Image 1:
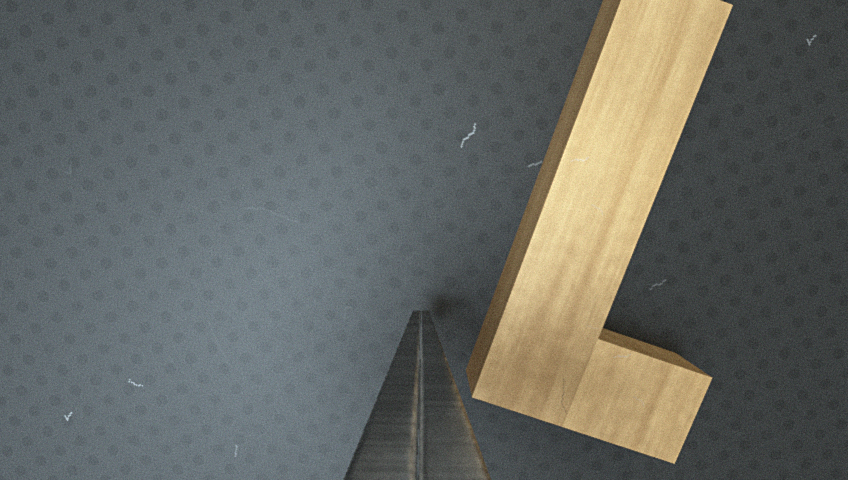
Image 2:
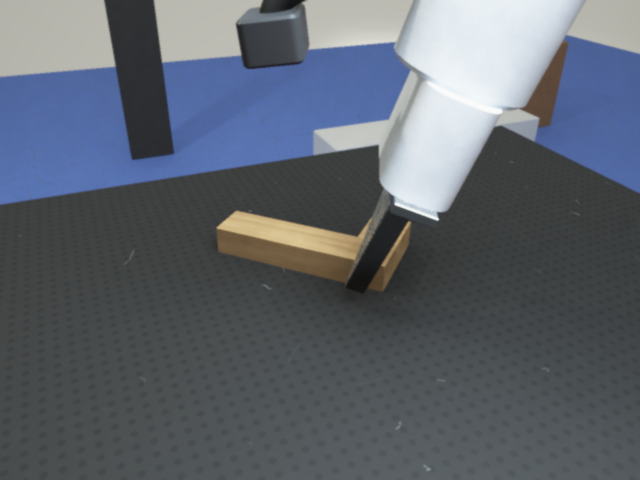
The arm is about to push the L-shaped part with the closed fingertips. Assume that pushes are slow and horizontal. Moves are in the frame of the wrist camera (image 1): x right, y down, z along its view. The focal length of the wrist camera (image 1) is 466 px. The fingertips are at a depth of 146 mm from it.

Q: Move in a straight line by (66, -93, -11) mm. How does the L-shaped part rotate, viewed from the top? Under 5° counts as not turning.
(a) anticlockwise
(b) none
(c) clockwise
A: c

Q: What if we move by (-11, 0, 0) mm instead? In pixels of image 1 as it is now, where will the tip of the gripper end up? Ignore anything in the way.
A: (386, 325)
